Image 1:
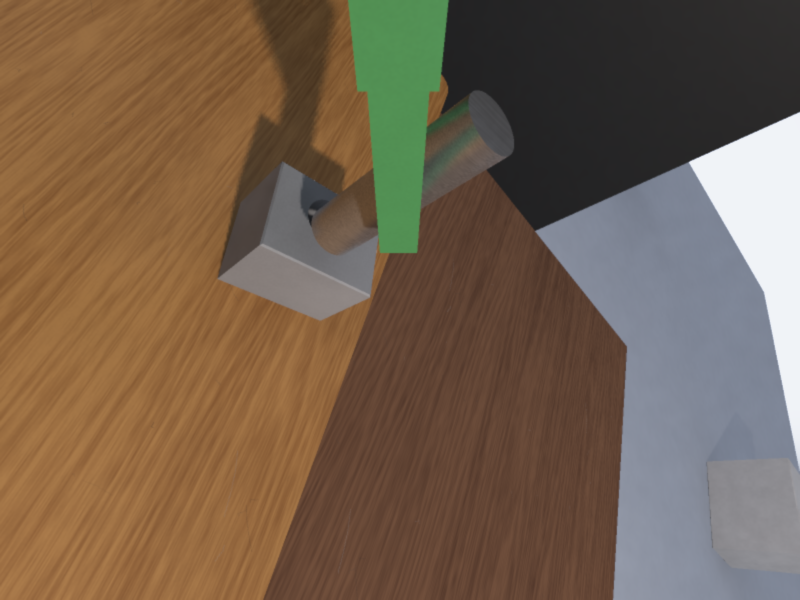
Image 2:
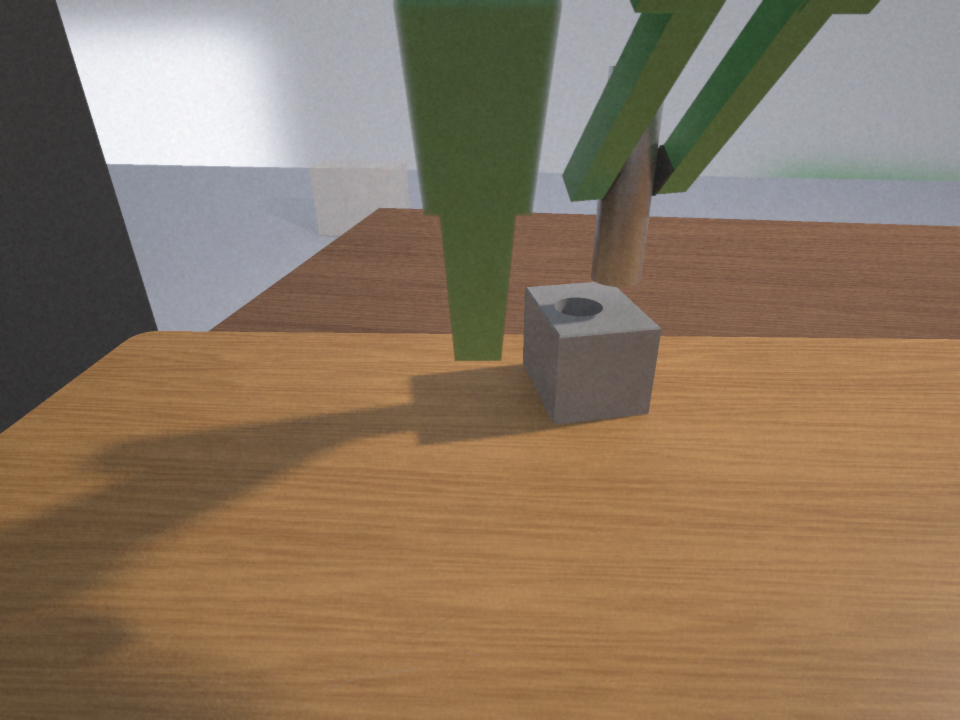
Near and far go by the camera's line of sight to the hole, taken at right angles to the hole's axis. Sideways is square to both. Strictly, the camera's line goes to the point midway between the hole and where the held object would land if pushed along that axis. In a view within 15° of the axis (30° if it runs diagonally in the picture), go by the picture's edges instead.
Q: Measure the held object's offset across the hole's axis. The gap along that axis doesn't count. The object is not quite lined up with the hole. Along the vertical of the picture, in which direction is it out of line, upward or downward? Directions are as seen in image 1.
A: Downward
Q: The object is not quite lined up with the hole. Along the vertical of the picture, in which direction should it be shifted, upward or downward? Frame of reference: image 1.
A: Upward
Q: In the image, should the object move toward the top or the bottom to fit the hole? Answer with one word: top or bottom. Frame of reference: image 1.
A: top
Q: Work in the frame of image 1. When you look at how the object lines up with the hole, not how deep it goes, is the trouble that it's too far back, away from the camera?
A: No
